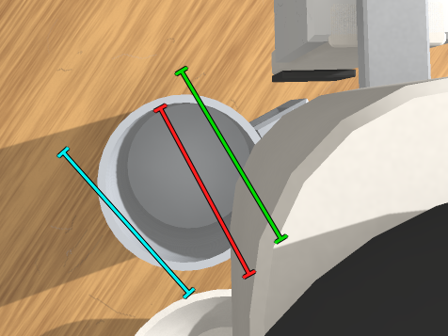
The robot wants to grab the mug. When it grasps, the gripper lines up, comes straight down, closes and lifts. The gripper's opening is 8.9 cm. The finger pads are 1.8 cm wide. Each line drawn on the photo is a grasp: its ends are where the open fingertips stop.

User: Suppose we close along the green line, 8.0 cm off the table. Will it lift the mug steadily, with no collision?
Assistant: Yes.
